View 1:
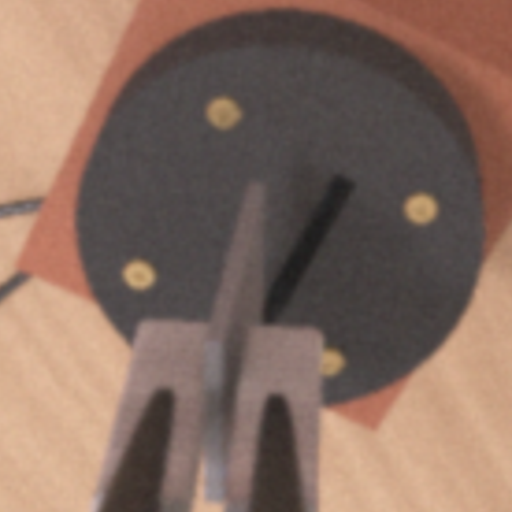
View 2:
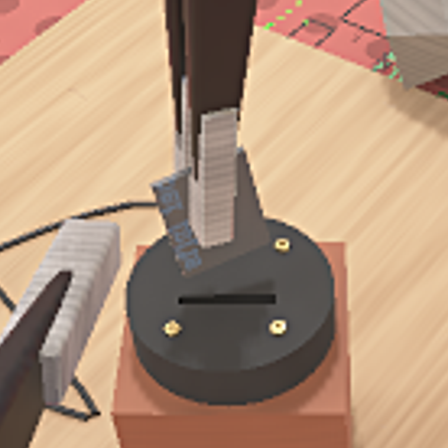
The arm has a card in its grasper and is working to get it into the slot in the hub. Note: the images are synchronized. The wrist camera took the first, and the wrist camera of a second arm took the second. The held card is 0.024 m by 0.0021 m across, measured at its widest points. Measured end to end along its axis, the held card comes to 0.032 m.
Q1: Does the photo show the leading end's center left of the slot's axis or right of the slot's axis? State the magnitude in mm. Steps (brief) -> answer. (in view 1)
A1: Leading end at x=255, y=261, slot at x=303, y=252
Gap along the axis ≈ 8.5 mm
Pushed straight in, it lands at x=261, y=230
Its miss has a component of 44.9 px left
Scale that way ≈ 7.54 px/mm
Offset = 44.9 / 7.54 = 6.0 mm
So: 6.0 mm left

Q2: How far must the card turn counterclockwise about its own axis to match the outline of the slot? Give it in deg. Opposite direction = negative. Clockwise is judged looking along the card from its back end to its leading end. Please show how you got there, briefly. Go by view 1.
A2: Across its leading end, its midline runs from x=247, y=260 to x=263, y=262
Matched to the slot, that would run from x=248, y=258 to x=263, y=264
So it's rolled about 24° counterclockwise
So: -24

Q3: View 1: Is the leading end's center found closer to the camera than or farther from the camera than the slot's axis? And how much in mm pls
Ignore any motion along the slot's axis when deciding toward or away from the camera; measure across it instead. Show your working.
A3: View 1: leading end at x=255, y=261, slot at x=303, y=252
View 2: leading end at x=226, y=258, slot at x=227, y=299
Let g be the gap along the axis, d the offset away from view 1's camera, and s the offset to the right in view 1
s ≈ -6.0 mm
In view 1 it looks 2.0 mm out along the axis: 0.48 g + 0.88 d + 0.03 s = 2.0
In view 2 it looks 10.3 mm out along the axis: 0.67 g - 0.1 d - 0.73 s = 10.3
Solving: g = 8.5 mm, d = -2.2 mm
So: 2.2 mm closer

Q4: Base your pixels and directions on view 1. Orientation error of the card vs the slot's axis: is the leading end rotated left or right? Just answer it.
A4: Right

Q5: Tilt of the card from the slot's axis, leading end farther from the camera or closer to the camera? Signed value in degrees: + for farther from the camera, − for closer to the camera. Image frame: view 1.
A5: -7

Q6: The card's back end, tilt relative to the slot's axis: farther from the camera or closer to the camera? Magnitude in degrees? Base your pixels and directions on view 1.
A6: 7° farther
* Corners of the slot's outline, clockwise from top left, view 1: x=335, y=172, x=357, y=183, x=273, y=328, x=252, y=318
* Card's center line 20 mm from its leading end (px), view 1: x=230, y=359
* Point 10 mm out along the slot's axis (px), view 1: x=298, y=289
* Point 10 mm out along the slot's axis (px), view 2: x=223, y=272
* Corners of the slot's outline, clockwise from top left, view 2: x=179, y=295, x=276, y=294, x=275, y=303, x=178, y=304
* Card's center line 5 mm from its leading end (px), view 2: x=222, y=244
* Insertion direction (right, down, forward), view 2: [0.01, 0.73, 0.68]
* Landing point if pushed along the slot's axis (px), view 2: x=230, y=281
